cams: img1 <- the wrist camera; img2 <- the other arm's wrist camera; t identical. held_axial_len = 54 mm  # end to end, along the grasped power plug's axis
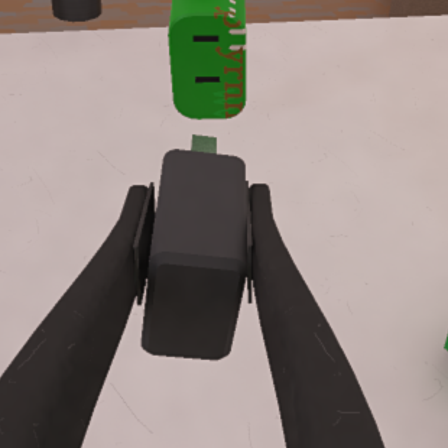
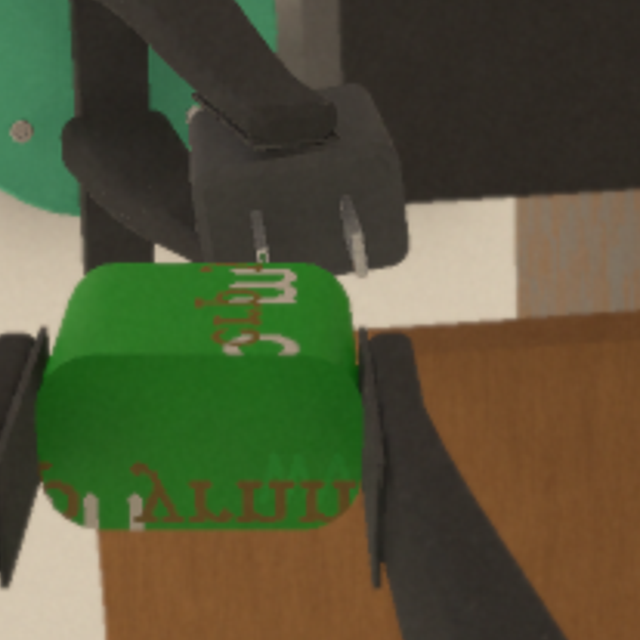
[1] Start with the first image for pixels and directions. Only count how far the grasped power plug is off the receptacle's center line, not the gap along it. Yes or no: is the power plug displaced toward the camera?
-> No
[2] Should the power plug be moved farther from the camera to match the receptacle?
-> No
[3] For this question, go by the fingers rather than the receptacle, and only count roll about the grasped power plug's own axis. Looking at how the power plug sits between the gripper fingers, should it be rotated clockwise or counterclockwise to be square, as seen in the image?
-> Counterclockwise
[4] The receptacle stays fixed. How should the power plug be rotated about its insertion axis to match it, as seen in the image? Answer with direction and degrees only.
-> counterclockwise 9 degrees
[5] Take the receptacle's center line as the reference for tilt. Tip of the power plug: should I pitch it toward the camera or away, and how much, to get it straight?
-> Toward, 4°
